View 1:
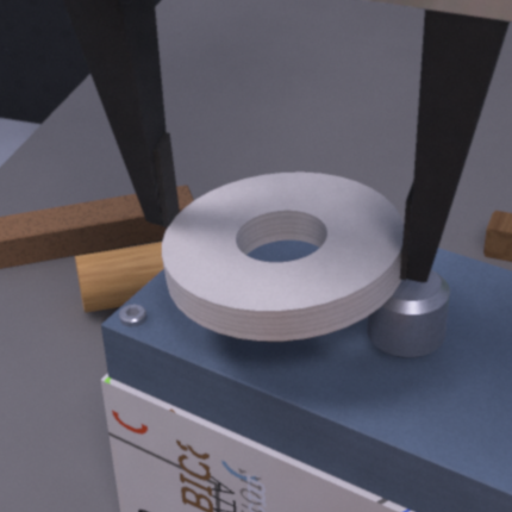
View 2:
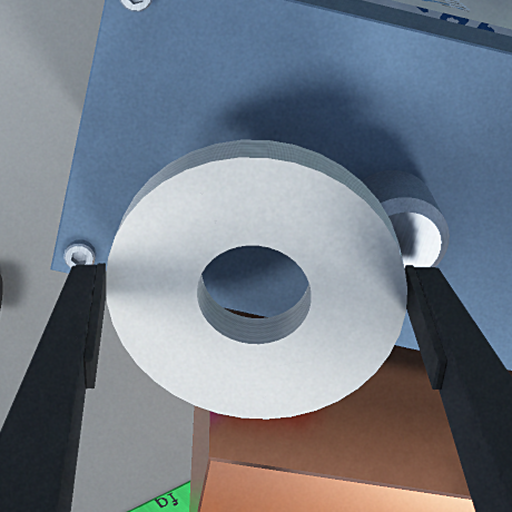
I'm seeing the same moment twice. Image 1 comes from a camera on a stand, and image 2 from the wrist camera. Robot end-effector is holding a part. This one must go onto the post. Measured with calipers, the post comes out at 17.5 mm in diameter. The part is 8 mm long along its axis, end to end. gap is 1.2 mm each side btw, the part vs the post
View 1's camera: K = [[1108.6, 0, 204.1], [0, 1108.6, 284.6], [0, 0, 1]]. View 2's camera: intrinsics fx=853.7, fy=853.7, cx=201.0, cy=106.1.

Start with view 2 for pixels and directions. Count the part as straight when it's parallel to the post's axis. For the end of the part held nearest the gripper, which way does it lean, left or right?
left
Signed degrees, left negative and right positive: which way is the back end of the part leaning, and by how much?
-4.1°
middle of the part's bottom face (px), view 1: (284, 265)
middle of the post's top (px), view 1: (409, 281)
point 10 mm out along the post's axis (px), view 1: (412, 244)
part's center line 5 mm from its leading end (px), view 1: (282, 247)
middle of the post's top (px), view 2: (403, 245)
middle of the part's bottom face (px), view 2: (255, 271)
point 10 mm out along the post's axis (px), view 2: (415, 273)
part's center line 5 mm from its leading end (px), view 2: (254, 286)
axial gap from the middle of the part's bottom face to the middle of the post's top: 2.0 mm
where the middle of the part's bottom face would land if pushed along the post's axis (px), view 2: (255, 266)
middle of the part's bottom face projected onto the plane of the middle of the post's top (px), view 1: (284, 273)
